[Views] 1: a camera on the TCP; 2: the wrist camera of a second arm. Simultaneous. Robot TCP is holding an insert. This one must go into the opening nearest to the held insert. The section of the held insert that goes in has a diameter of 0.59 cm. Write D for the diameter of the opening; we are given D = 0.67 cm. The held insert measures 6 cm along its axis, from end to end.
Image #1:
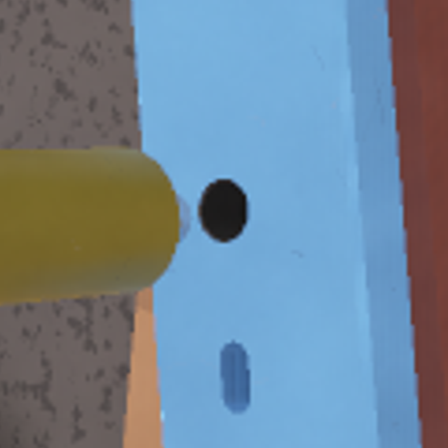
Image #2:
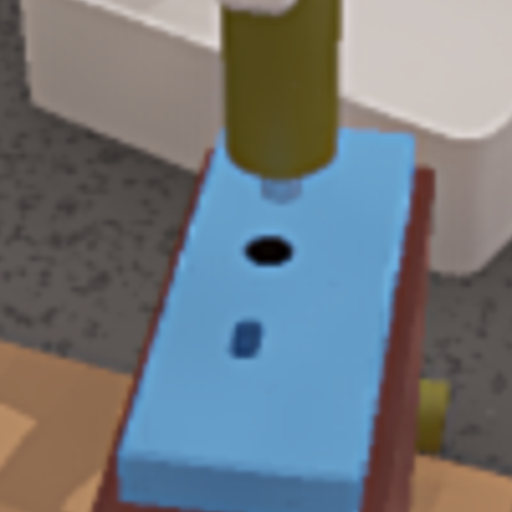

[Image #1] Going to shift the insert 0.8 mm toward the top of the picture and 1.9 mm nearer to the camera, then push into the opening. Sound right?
Not yet. That move goes the wrong way. Shift the insert 0.8 mm toward the top of the picture and 1.9 mm further from the camera. Then slide it straight in.
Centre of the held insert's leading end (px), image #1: [171, 218]
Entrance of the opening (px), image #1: [223, 210]
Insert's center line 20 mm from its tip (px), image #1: [39, 224]
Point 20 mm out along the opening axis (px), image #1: [102, 210]
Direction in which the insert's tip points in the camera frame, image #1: [0.76, -0.05, 0.65]
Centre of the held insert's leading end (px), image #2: [281, 191]
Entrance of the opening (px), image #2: [269, 250]
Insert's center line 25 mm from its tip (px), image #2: [281, 33]
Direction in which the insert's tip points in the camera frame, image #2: [0.01, 0.75, 0.66]
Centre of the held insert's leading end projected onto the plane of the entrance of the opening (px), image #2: [281, 256]
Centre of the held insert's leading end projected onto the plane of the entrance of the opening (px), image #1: [236, 218]
